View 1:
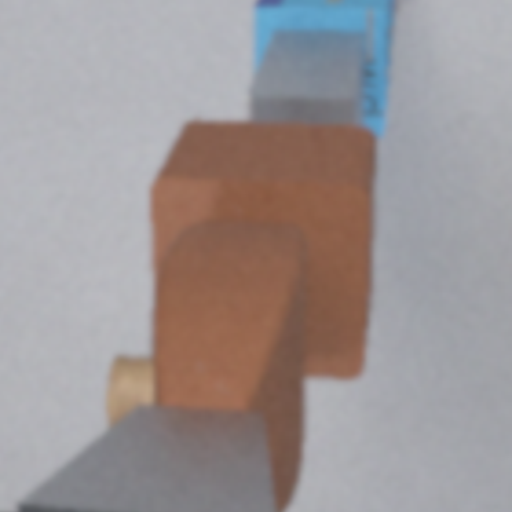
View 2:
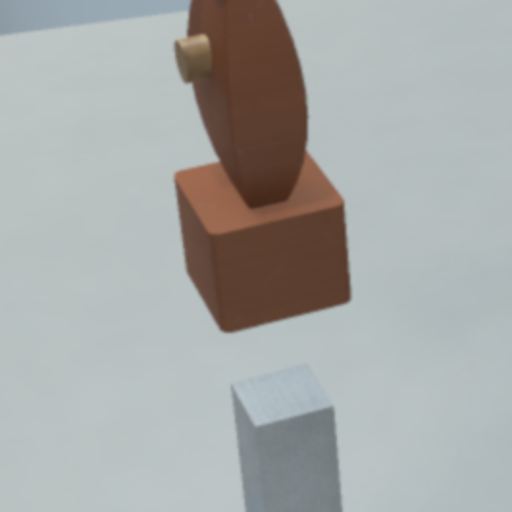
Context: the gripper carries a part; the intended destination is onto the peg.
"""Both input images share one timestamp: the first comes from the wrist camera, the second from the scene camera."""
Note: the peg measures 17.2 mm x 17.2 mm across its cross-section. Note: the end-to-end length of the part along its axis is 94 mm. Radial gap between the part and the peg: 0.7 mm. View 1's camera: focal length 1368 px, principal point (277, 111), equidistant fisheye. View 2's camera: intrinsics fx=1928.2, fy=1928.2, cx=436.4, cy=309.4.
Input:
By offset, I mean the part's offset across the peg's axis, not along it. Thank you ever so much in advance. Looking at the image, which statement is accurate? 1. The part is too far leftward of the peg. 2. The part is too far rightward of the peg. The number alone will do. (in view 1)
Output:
1

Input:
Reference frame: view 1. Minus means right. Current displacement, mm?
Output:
0.7 mm
